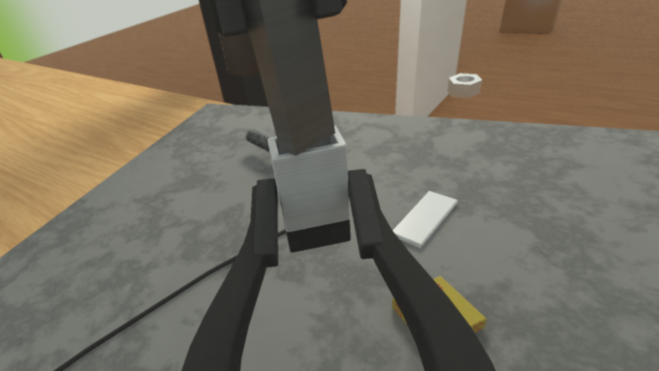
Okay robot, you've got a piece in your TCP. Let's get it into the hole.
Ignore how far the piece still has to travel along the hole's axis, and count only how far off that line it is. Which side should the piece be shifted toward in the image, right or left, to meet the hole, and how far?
Left, 0.8 mm

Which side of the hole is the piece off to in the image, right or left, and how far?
Right, 0.8 mm

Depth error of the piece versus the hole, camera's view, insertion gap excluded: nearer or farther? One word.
nearer

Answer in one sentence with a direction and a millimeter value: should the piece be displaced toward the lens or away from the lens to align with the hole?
It should be displaced 2.1 mm away from the lens.

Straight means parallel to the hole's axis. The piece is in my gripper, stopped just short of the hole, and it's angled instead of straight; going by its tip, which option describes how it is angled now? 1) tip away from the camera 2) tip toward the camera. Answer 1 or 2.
2

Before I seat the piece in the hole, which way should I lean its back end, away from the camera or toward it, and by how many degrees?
Toward the camera, by 3 degrees.

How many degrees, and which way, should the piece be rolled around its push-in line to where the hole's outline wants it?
30° clockwise.

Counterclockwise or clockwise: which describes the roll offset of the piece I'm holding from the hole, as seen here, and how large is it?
Counterclockwise, 30°.

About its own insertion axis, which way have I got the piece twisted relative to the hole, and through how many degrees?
Counterclockwise, through 30 degrees.

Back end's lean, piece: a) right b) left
b
